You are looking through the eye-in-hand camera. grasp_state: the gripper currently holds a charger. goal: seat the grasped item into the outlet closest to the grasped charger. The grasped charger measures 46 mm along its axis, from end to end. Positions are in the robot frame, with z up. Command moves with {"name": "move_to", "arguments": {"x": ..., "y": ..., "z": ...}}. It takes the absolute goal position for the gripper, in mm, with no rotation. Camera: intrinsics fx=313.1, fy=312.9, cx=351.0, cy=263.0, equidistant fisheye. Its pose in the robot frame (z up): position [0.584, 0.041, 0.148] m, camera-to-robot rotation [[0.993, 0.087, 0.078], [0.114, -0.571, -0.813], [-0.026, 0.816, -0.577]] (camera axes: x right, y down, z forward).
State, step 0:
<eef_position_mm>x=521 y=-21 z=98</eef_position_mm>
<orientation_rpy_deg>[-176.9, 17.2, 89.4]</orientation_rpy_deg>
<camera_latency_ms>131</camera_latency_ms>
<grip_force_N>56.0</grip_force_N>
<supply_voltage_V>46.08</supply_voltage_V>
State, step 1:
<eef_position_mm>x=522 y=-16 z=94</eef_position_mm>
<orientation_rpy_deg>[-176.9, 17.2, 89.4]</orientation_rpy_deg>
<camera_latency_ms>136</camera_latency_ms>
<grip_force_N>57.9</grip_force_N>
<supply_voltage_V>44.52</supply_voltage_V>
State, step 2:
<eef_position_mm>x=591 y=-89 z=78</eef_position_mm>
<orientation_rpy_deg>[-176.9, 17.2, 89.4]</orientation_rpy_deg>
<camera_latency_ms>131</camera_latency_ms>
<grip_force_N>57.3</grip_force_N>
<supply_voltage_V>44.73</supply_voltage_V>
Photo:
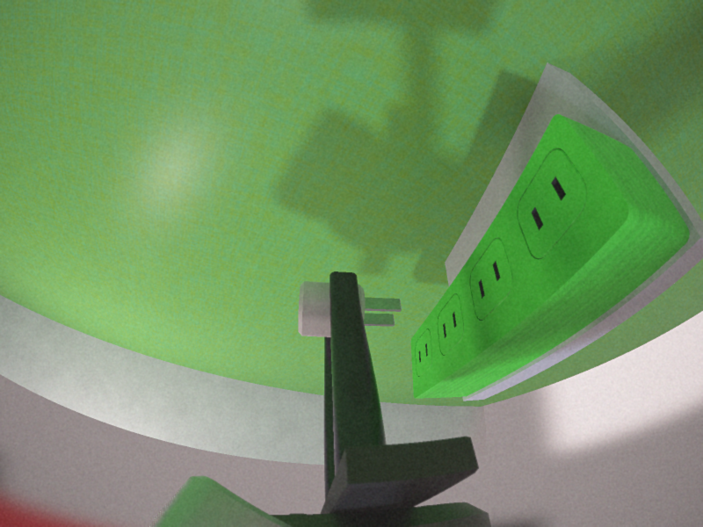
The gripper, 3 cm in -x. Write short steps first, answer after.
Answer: Now at x=591 y=-89 z=78
Move by x=-30 y=0 z=0
x: 591 - 30 = 561
y: -89 + 0 = -89
z: 78 + 0 = 78
Answer: {"name": "move_to", "arguments": {"x": 561, "y": -89, "z": 78}}
